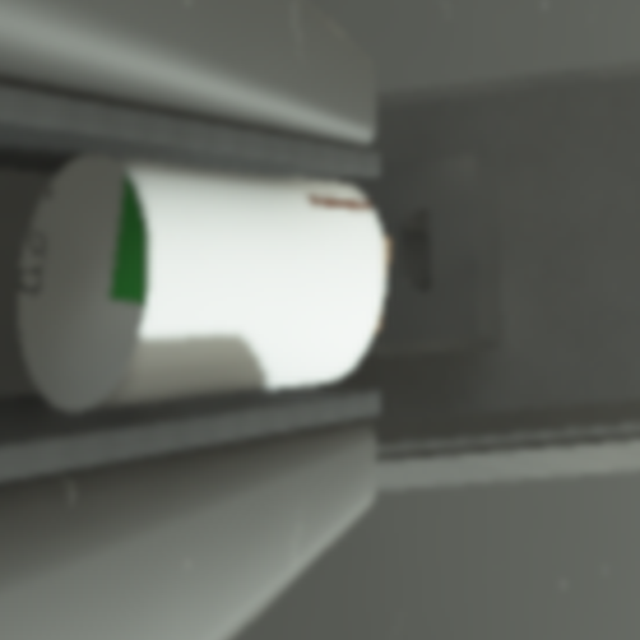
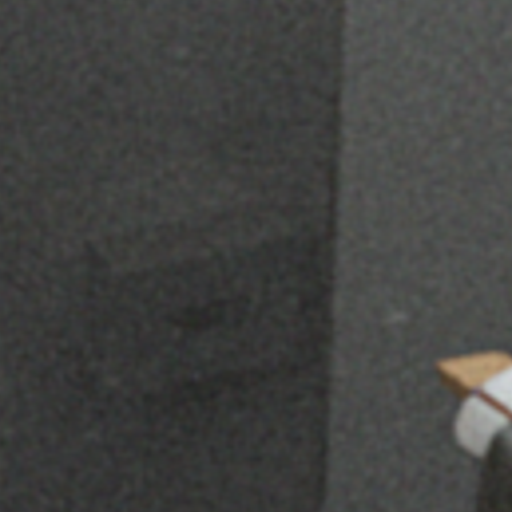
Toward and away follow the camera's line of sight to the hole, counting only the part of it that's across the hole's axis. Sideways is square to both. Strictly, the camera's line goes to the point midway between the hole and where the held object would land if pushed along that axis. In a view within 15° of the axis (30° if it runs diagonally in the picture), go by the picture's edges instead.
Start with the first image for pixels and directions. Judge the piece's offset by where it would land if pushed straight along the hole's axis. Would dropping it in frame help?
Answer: No

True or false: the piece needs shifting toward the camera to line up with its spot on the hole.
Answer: False

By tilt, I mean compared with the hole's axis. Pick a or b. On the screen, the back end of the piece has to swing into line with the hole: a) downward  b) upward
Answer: b

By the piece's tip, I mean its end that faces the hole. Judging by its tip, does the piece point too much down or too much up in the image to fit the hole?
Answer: up

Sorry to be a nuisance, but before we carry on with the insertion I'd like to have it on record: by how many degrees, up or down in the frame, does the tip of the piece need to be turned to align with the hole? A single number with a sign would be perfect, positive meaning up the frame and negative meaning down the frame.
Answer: -11°

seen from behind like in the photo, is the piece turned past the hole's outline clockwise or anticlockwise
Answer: clockwise

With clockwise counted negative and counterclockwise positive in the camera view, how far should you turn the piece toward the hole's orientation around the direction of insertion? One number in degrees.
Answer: +14°
